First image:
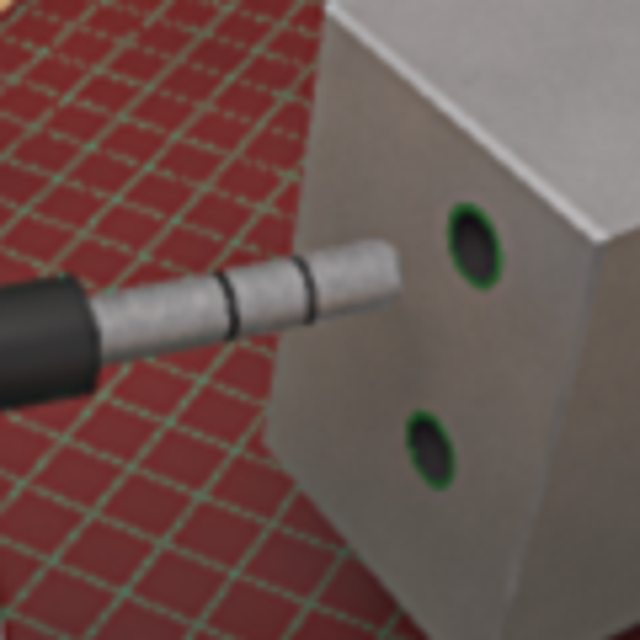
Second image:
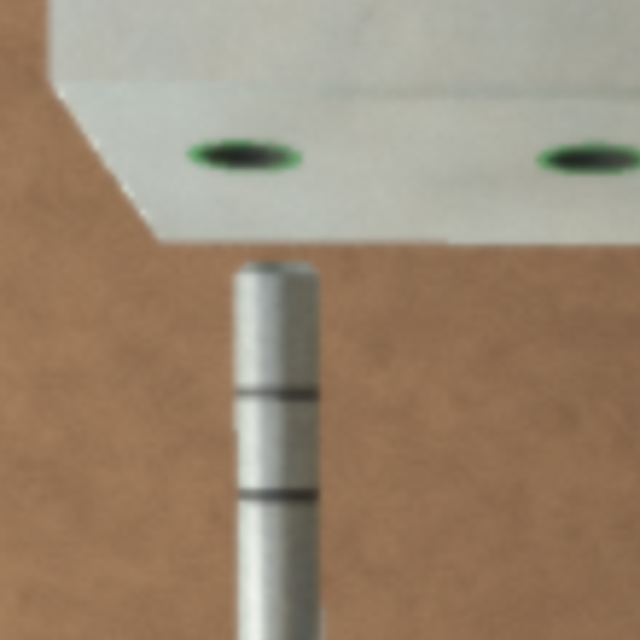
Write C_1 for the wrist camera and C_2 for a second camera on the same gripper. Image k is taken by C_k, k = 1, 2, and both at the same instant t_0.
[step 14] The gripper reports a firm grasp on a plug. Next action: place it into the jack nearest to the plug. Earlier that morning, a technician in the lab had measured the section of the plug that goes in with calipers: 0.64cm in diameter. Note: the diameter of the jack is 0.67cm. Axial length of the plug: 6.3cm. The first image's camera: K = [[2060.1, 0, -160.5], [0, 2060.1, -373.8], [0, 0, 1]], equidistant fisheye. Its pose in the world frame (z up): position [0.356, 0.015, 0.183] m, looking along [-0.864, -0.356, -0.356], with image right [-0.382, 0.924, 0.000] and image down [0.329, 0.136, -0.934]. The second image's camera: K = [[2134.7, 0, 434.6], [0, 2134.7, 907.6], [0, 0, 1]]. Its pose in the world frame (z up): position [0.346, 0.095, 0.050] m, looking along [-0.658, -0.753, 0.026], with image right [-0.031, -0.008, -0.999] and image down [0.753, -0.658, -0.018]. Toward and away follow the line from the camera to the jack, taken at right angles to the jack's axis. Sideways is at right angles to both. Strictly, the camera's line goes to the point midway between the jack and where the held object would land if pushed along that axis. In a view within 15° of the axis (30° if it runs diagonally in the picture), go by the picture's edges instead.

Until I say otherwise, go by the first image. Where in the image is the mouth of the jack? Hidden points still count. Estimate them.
(474, 246)

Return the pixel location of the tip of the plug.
(392, 271)

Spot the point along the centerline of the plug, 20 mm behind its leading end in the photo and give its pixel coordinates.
(187, 313)

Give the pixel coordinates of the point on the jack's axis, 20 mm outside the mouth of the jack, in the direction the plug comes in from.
(290, 309)

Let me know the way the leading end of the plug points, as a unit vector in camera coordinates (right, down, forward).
[0.97, -0.09, 0.21]

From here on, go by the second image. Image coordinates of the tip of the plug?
(277, 262)

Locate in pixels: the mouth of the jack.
(245, 156)

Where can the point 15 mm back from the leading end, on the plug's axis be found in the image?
(279, 467)

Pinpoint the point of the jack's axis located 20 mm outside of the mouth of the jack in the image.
(242, 433)

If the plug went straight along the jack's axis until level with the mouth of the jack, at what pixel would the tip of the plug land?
(278, 166)

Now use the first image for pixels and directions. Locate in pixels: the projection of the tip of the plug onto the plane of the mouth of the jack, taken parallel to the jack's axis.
(454, 249)

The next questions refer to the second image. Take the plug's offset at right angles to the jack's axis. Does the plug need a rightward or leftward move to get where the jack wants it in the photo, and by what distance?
Leftward, 2.5 mm

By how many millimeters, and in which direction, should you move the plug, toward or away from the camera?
2.3 mm toward the camera

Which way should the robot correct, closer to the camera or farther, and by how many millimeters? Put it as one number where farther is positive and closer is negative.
-2.3 mm

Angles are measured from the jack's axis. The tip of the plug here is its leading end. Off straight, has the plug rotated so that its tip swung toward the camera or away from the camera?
Toward the camera

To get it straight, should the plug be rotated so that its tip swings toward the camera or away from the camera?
Away from the camera
